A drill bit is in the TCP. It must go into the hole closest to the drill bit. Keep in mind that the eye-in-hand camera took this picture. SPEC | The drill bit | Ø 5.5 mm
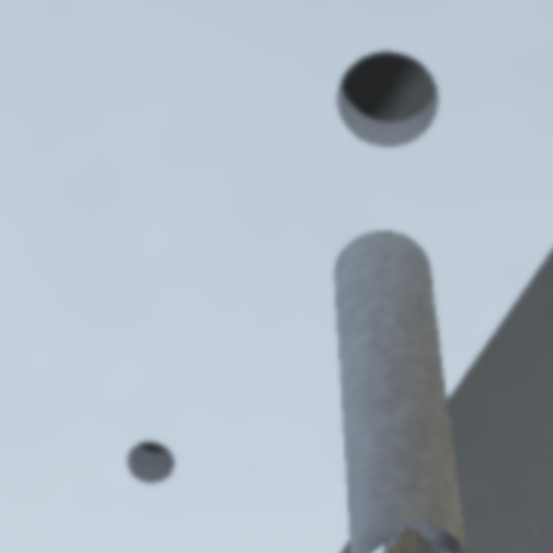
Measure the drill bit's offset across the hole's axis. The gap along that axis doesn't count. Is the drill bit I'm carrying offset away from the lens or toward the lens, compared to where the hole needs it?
It's offset away from the lens.
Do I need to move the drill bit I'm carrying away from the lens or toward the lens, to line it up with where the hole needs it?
I need to move it toward the lens.
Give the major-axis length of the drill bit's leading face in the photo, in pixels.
78 px
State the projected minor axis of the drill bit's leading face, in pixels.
68 px
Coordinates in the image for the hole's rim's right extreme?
[438, 102]
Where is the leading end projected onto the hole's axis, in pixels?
[380, 206]
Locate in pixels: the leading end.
[382, 269]
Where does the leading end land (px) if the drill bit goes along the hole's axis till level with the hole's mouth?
[388, 157]
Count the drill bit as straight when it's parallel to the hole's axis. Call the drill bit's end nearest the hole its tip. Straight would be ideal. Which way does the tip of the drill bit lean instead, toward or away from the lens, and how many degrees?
Toward the lens, 5°
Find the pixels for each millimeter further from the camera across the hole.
15.5
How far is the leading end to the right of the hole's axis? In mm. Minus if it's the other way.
0.3
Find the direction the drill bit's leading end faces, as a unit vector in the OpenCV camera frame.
[-0.07, -0.51, 0.86]
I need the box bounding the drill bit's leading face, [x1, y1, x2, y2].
[343, 234, 420, 302]
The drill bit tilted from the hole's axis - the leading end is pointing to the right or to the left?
left
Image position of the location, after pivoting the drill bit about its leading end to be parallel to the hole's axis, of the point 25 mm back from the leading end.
[369, 476]
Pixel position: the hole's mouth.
[387, 99]
